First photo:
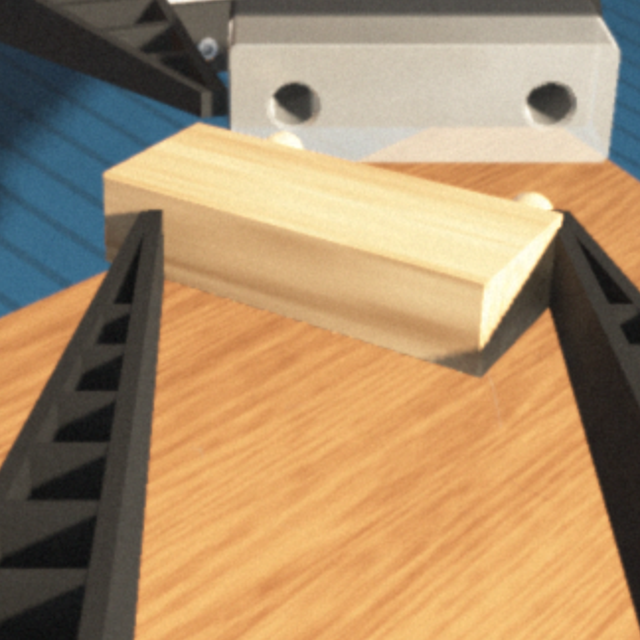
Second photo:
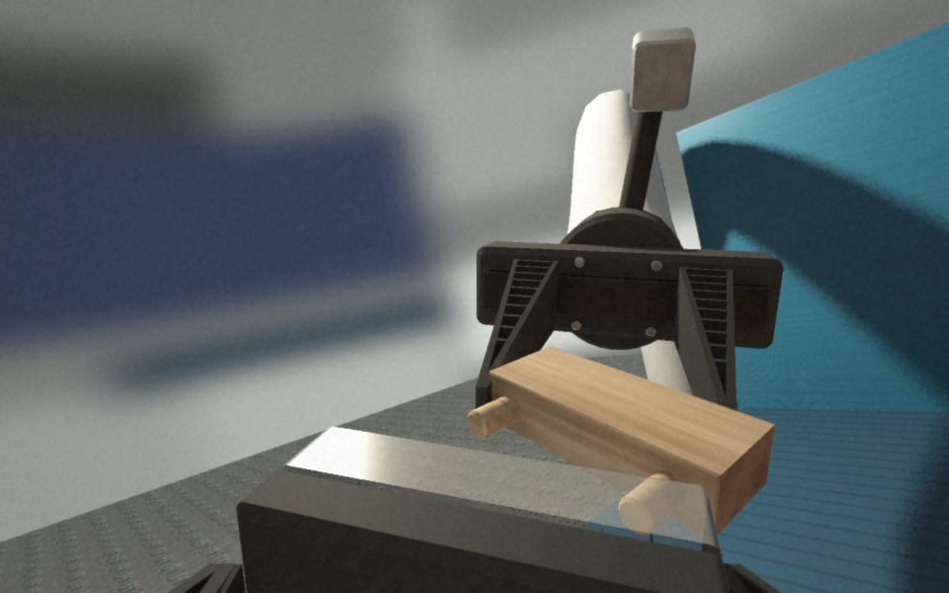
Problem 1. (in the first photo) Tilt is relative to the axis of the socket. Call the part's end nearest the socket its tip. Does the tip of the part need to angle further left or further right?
Further left

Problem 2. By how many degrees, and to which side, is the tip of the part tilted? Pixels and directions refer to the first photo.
30° to the right

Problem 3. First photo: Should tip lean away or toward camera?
toward

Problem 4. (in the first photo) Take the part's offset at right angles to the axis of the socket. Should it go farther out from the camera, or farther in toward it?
Farther in toward the camera, 2.1 mm.

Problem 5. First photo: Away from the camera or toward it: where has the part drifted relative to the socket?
Away from it

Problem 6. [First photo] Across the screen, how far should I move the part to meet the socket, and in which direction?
5.0 mm to the right

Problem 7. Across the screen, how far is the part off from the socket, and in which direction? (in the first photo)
5.0 mm to the left

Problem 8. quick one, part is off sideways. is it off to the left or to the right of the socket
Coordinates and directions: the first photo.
to the left
